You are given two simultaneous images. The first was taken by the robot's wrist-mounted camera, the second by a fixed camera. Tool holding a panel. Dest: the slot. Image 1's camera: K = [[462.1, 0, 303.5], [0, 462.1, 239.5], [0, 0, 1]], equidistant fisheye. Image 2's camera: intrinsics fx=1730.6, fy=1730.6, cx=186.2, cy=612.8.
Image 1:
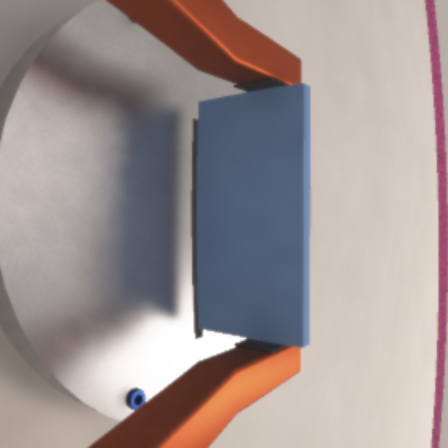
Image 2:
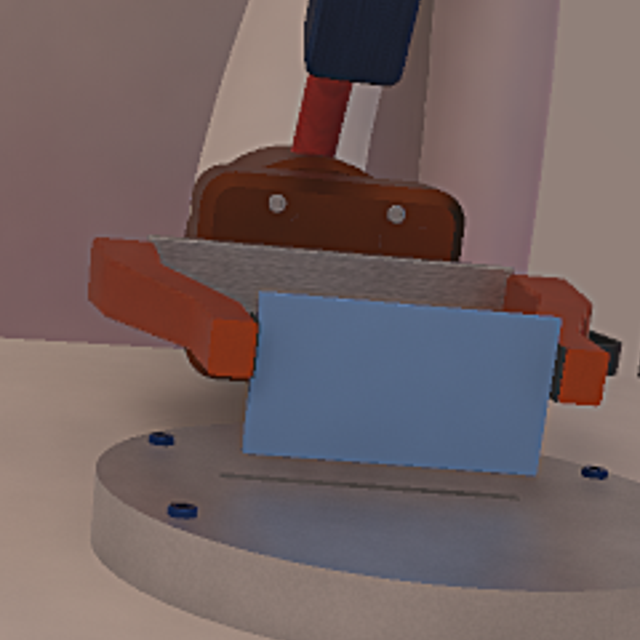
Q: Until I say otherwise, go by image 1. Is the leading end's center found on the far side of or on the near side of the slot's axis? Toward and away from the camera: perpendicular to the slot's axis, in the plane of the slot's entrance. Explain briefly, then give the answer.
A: Image 1: leading end at (200,215), slot at (196,229)
Image 2: leading end at (389,463), slot at (370,486)
Let g be the gap along the axis, d the offset away from image 1's camera, and s the offset downward in image 1
s ≈ -4.4 mm
In image 1 it looks 1.0 mm out along the axis: 0.74 g + 0.68 d + 0.01 s = 1.0
In image 2 it looks 5.8 mm out along the axis: 0.97 g - 0.23 d - 0.04 s = 5.8
Solving: g = 4.9 mm, d = -3.8 mm
=> near side
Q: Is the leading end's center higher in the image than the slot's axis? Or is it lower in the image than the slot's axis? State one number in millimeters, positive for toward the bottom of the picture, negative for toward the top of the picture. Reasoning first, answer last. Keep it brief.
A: Leading end at (200,215), slot at (196,229)
Gap along the axis ≈ 4.9 mm
Pushed straight in, it lands at (188,215)
Its miss has a component of 14.4 px toward the top of the picture
Scale that way ≈ 3.27 px/mm
Offset = 14.4 / 3.27 = 4.4 mm
=> -4.4
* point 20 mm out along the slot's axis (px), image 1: (248,231)
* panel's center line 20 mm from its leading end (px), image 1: (254,215)
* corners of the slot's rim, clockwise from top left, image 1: (193,118), (202,120), (203,337), (194,340)
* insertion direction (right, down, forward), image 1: [-0.87, -0.03, 0.49]
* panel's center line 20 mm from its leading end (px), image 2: (401,377)
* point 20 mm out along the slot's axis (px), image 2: (382,399)
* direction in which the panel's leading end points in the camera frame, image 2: [-0.10, 0.95, 0.31]
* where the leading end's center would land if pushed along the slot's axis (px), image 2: (386,484)
